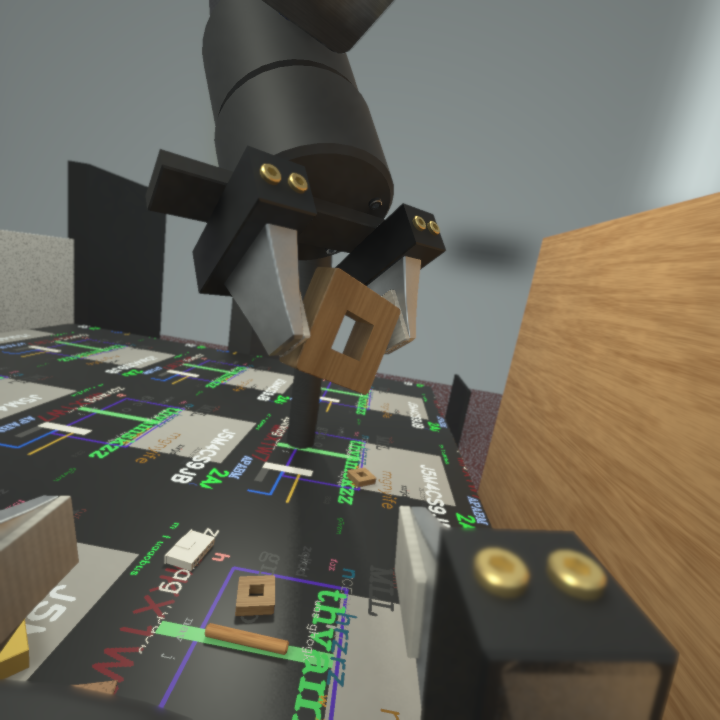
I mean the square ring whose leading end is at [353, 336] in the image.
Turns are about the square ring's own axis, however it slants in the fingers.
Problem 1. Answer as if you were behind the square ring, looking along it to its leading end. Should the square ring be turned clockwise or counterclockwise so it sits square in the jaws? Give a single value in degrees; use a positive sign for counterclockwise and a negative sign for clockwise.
-20

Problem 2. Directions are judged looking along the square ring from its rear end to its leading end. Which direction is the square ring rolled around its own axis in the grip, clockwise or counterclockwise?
counterclockwise

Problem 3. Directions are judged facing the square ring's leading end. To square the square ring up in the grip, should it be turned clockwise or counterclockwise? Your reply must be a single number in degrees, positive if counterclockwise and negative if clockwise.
20

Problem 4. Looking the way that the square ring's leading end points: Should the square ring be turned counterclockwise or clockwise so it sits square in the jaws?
clockwise
